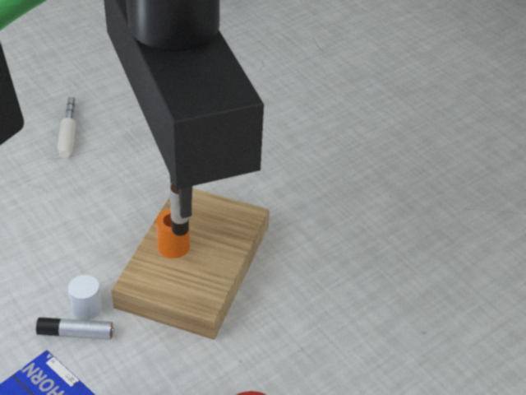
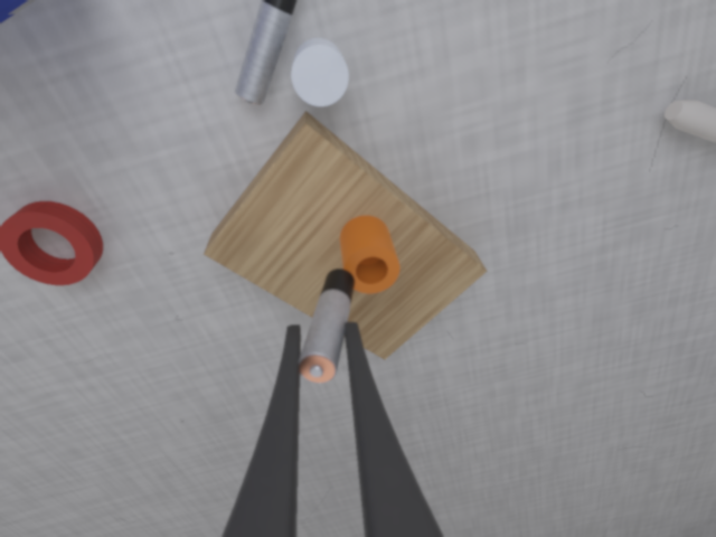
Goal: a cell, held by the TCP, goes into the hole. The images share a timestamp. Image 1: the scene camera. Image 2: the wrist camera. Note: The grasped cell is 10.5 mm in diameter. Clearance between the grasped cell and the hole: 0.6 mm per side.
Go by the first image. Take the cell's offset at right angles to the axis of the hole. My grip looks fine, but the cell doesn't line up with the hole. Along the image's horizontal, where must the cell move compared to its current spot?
To the left of it.
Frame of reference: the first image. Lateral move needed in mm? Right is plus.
-4.4 mm
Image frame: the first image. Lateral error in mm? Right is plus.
4.4 mm
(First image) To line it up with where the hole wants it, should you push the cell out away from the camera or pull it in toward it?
Push out
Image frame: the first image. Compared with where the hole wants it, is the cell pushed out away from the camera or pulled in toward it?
Pulled in
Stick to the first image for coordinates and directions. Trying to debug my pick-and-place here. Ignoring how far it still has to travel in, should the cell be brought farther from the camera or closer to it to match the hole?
Farther
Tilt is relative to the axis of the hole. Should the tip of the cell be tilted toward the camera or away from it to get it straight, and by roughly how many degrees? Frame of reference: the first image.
Toward the camera, 12°
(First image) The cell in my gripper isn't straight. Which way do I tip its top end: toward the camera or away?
Away from the camera.
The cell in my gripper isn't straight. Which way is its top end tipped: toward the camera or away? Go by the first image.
Toward the camera.
